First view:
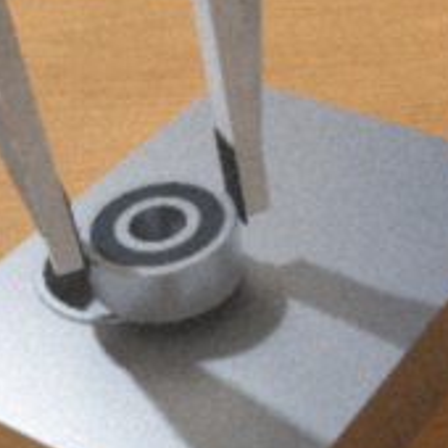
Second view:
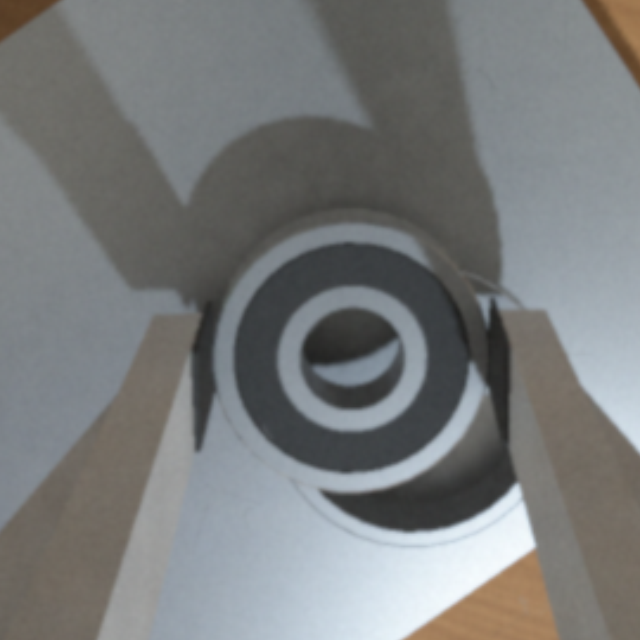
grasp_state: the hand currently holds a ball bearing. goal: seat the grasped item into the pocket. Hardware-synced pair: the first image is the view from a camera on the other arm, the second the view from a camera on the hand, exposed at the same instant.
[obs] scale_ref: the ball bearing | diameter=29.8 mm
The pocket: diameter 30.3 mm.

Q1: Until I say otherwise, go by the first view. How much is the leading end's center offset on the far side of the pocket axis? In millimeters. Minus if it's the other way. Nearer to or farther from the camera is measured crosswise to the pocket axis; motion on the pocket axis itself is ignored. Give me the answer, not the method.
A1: -8
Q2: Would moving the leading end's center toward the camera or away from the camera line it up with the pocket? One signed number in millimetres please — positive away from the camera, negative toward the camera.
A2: 8
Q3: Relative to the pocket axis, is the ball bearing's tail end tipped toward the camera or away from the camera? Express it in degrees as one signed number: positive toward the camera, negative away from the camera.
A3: -1
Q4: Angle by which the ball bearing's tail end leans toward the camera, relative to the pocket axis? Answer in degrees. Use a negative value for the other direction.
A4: -1
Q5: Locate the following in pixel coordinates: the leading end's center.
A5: x=168, y=270
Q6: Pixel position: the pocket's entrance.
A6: x=119, y=261
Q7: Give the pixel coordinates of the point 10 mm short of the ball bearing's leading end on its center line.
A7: x=158, y=229
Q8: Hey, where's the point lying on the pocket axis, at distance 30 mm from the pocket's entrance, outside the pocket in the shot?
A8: x=87, y=131
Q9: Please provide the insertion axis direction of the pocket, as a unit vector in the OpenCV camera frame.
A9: [0.06, 0.69, 0.72]
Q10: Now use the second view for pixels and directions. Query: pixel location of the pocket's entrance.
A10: x=416, y=407
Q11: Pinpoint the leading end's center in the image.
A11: x=350, y=337
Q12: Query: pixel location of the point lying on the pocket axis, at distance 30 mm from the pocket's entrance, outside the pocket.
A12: x=430, y=483
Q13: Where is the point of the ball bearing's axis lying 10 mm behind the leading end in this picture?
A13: x=352, y=356
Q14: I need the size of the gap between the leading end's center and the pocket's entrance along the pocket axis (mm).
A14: 2 mm
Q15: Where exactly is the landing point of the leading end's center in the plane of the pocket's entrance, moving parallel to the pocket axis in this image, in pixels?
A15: x=350, y=334
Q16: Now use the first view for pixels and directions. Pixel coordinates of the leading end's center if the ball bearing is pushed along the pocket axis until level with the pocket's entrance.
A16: x=170, y=276
